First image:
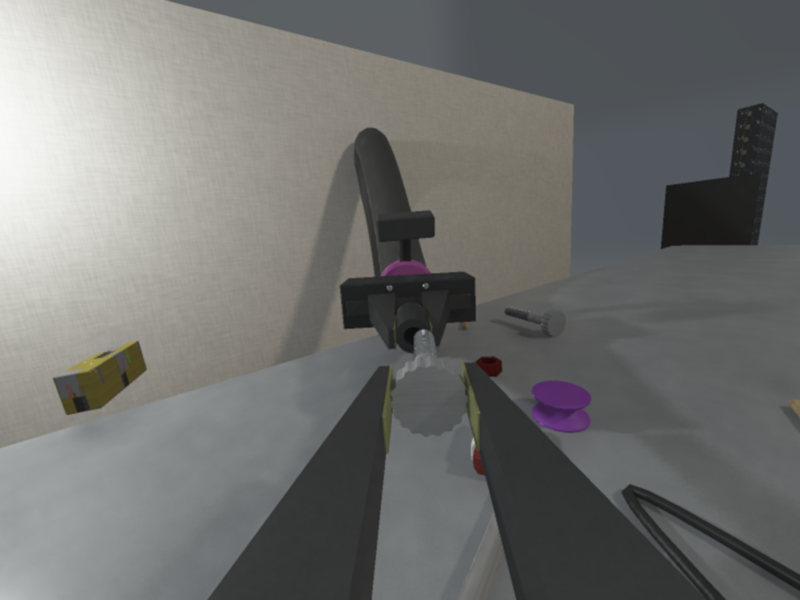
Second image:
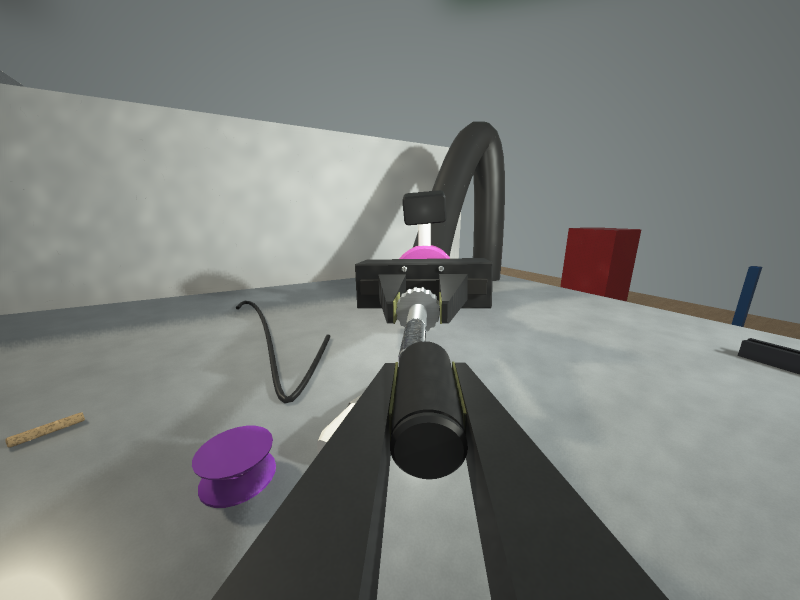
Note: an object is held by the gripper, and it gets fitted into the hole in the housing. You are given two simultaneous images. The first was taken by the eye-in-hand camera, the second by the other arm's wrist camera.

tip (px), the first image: x=423, y=338
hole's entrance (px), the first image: x=413, y=336
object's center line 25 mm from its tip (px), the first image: x=425, y=354
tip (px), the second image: x=411, y=359
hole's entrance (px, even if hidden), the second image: x=424, y=364
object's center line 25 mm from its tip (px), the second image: x=414, y=336
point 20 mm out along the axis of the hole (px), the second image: x=423, y=344
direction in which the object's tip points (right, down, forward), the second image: [-0.09, 0.29, -0.95]
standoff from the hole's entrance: 4.9 mm
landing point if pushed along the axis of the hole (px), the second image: x=410, y=365
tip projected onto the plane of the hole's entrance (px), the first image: x=423, y=336

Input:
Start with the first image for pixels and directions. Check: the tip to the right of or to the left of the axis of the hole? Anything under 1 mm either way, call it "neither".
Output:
right

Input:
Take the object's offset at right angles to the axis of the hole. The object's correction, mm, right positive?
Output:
-5.9 mm

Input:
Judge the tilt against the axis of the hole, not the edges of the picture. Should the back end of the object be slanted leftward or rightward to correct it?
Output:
It should be slanted rightward.

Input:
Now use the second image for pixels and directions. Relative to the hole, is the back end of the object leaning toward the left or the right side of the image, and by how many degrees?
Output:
Toward the right side, 3 degrees

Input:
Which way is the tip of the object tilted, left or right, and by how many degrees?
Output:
Left, 3 degrees
